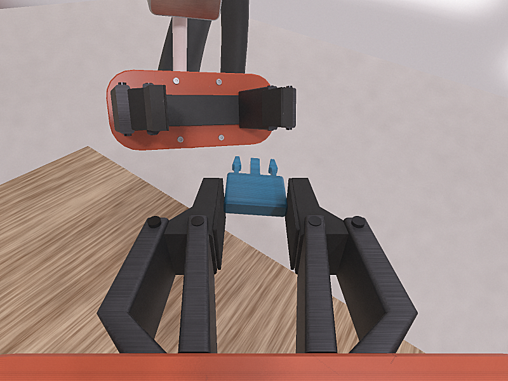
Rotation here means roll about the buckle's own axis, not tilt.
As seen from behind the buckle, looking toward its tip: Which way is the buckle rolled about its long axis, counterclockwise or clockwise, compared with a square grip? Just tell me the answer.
Clockwise
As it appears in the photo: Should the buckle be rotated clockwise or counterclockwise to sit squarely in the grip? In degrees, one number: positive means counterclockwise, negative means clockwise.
5
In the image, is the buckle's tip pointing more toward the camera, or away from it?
Away
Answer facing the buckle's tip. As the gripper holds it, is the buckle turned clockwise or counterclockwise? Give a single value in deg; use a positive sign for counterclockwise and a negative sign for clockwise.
5
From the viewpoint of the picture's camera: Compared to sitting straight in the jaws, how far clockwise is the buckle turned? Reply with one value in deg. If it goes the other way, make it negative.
5
